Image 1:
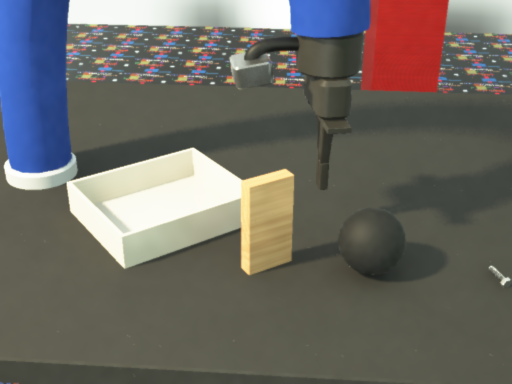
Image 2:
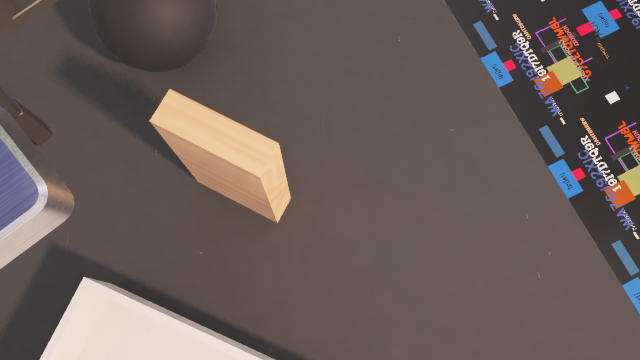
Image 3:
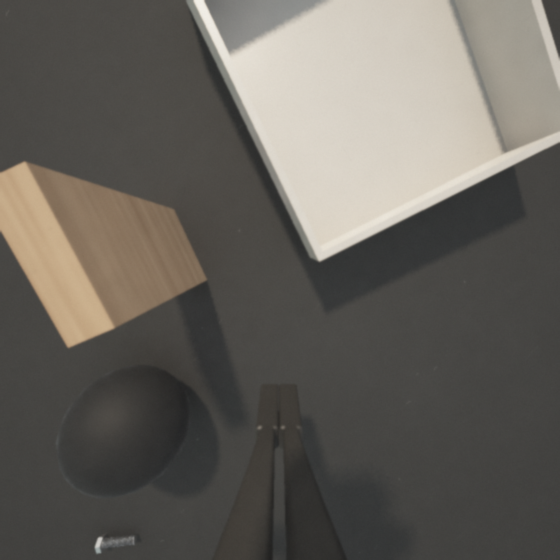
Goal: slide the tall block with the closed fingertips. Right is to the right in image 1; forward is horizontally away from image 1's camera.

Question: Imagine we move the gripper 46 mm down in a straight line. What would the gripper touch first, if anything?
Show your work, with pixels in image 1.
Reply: Path of the gripper's tip: (321, 186) to (319, 221)
Height above the table: 53 mm to 6 mm
Nothing is in the way.
Answer: Nothing
